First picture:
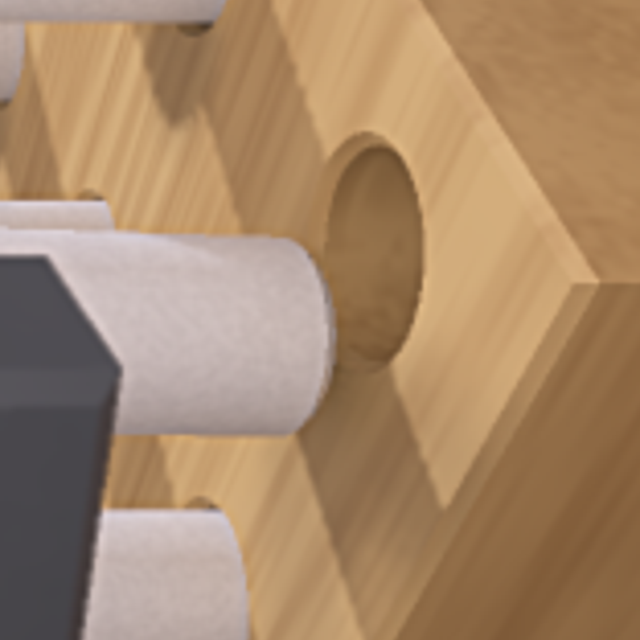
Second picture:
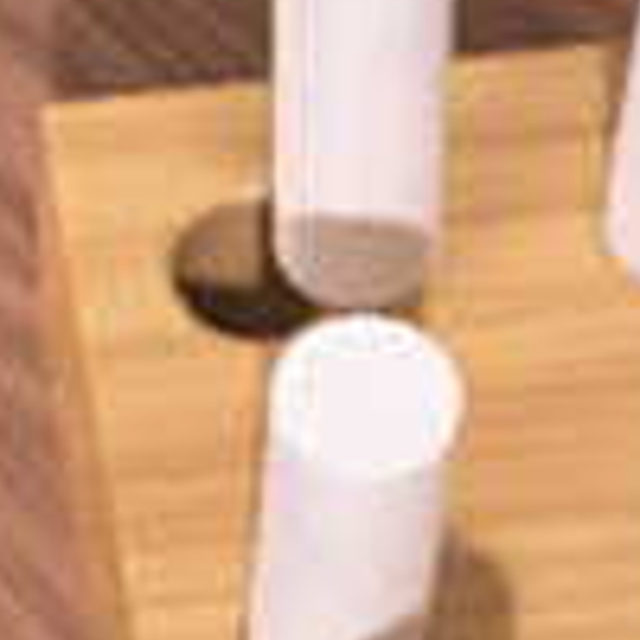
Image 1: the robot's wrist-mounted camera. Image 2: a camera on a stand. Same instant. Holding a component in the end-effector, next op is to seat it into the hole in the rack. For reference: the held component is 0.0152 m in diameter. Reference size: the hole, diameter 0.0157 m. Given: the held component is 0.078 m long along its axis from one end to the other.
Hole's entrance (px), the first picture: (362, 253)
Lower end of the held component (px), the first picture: (289, 337)
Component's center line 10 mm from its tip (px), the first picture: (161, 334)
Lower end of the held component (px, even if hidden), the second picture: (357, 245)
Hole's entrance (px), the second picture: (256, 264)
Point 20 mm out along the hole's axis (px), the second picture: (267, 142)
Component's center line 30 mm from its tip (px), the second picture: (362, 57)
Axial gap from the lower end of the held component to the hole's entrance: 2 mm
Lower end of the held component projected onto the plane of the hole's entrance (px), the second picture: (356, 258)
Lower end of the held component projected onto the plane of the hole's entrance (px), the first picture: (318, 337)
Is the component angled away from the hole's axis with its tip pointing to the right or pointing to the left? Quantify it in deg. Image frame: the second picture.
Right, 3°
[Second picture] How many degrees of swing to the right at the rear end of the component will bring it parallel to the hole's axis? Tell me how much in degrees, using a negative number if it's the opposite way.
3
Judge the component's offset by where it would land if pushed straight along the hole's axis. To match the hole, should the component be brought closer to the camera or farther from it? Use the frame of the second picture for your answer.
Closer
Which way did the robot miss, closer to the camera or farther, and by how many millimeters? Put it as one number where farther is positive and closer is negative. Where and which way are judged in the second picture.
+2 mm
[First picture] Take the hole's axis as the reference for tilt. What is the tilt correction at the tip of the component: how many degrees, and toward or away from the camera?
2° toward the camera
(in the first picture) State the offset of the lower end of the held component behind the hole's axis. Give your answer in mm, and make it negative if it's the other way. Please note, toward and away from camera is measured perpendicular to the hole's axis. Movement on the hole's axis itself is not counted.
7
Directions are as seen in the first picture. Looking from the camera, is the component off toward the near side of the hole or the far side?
Far side
